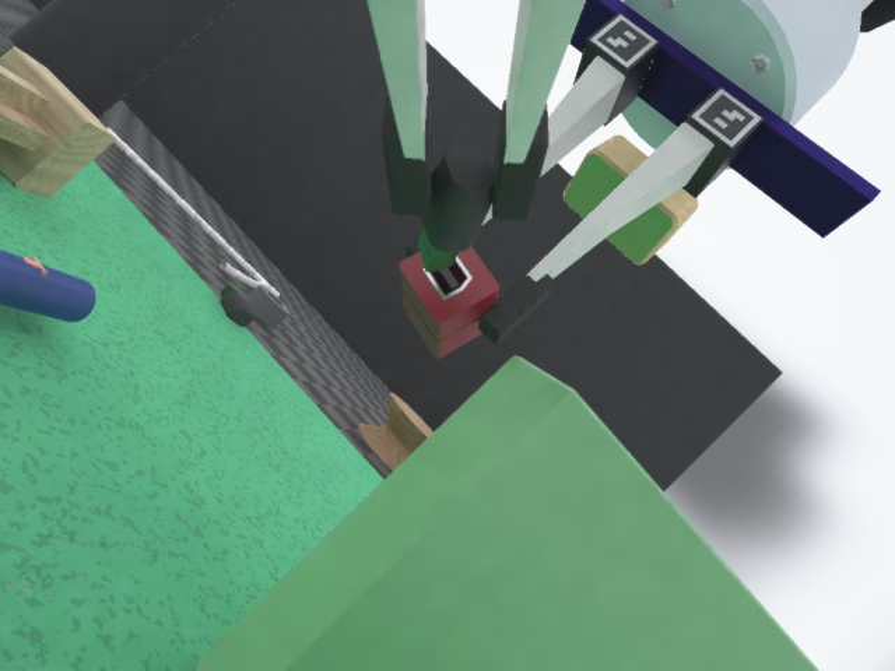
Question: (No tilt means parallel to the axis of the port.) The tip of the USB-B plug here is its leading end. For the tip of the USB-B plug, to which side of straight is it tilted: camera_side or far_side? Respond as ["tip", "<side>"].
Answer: ["tip", "camera_side"]
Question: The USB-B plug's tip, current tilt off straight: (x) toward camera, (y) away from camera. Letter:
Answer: x
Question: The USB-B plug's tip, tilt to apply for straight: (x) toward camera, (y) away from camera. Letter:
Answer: y
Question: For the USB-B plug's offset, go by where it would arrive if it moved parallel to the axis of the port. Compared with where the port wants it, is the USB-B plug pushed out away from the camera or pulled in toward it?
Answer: Pulled in
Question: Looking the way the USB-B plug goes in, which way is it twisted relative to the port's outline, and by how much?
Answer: Clockwise, 17°
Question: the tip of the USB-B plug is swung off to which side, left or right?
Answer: left
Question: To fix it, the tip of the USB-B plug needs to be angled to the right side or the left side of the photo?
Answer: It needs to be angled to the right side.
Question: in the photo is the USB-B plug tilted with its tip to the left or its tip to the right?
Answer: left
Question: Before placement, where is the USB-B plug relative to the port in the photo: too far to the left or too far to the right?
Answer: It's too far to the left.
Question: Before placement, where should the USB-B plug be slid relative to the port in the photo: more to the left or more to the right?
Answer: It should be slid more to the right.
